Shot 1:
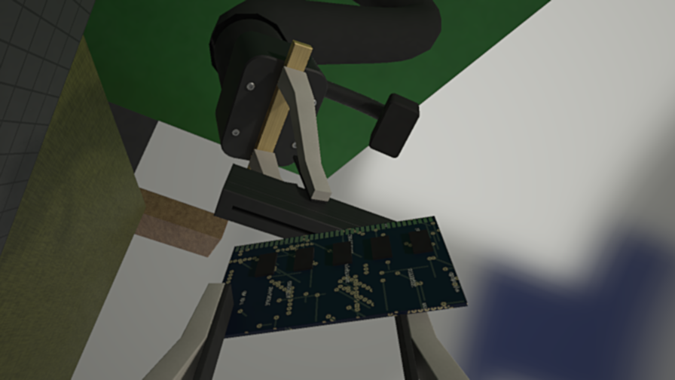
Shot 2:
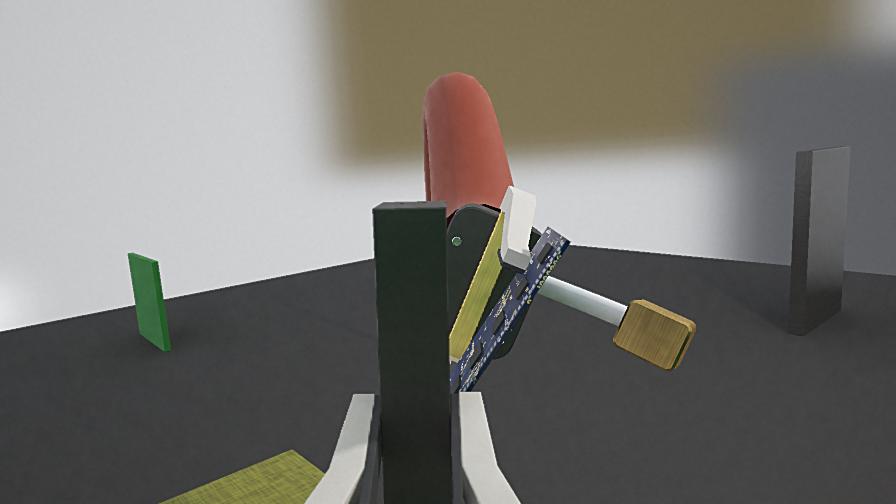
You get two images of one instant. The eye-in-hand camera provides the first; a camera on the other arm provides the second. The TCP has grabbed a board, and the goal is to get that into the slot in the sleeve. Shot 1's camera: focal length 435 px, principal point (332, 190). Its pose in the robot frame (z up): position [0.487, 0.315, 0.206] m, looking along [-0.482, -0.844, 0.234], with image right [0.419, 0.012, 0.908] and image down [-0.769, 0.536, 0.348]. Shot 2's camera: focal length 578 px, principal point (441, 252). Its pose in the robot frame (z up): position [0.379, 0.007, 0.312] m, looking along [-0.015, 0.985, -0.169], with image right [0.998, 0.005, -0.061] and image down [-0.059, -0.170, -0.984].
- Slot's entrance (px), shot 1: (315, 235)
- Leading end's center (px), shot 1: (332, 232)
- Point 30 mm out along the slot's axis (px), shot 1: (312, 280)
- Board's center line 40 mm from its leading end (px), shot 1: (331, 304)
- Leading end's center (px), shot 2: (497, 347)
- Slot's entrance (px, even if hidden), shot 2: (419, 376)
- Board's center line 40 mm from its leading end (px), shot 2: (493, 316)
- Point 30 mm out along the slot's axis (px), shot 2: (423, 342)
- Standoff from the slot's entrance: 26.3 mm
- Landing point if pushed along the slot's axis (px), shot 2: (506, 377)
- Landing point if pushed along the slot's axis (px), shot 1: (333, 196)

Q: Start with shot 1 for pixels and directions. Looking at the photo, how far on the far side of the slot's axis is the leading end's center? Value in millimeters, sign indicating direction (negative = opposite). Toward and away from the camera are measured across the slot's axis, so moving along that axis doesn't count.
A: -22.0

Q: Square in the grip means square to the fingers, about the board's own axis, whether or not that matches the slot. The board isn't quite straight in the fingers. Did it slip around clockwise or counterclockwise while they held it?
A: It slipped around counterclockwise, 10 degrees.

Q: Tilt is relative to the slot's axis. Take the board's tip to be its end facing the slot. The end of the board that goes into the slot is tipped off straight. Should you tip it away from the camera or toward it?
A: toward

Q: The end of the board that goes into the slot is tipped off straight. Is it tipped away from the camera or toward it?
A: away

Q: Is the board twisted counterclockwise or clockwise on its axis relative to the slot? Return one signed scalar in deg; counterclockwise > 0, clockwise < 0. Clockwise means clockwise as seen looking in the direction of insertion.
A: 33

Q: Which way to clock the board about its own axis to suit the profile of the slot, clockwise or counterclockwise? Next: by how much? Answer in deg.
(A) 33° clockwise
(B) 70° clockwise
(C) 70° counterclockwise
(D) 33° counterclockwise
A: A

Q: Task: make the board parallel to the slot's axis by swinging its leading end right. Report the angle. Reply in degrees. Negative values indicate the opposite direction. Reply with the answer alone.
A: 0
